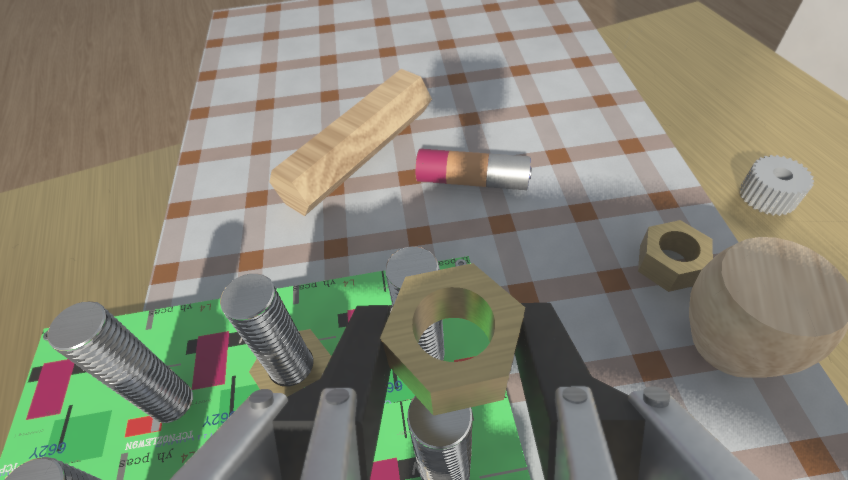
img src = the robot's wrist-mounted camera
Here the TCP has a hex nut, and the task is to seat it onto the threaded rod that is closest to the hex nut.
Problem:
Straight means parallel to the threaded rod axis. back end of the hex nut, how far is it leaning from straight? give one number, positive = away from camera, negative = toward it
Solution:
-2°

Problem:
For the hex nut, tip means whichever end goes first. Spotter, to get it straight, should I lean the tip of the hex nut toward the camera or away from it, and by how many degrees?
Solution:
Toward the camera, 2°

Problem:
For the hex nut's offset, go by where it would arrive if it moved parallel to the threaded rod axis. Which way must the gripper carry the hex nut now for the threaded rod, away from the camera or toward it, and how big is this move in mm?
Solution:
Toward the camera, 10.0 mm.

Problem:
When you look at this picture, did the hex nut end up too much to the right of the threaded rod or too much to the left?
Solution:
right
